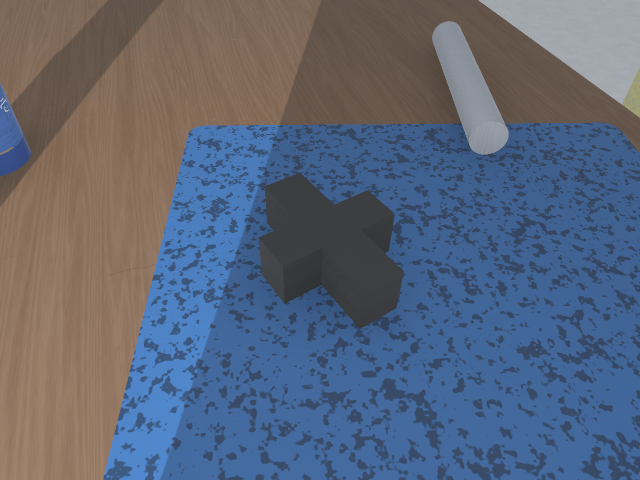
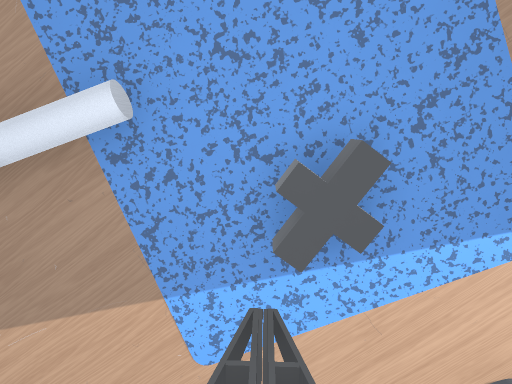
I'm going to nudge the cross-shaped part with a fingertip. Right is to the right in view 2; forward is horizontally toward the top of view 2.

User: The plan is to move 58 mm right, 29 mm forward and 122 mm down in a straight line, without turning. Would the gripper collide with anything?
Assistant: Yes
